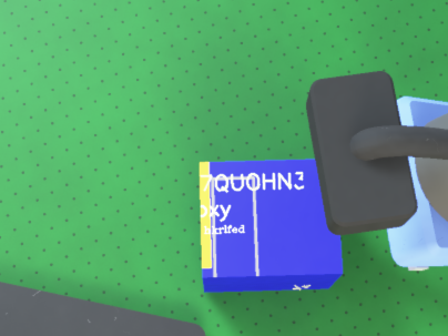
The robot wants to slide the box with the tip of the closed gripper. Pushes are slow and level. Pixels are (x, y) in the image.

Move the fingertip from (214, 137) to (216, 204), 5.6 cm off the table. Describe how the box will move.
It slides, and turns counterclockwise by about 20° (seen from above).
